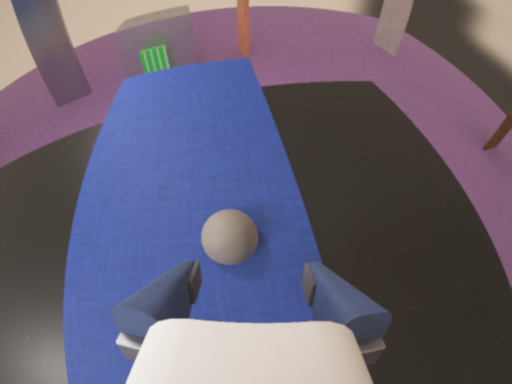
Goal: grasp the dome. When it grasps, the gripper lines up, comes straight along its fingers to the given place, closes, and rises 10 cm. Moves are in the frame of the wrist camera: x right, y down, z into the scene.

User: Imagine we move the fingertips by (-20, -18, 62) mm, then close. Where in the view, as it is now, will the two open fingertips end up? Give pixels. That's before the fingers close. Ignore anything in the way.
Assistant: (193, 223) and (262, 225)

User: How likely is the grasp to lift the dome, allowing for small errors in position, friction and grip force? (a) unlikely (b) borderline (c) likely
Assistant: a

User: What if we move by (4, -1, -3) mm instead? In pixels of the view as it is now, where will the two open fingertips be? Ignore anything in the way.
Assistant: (206, 271) and (310, 273)

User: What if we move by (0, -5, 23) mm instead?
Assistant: (209, 253) and (296, 254)
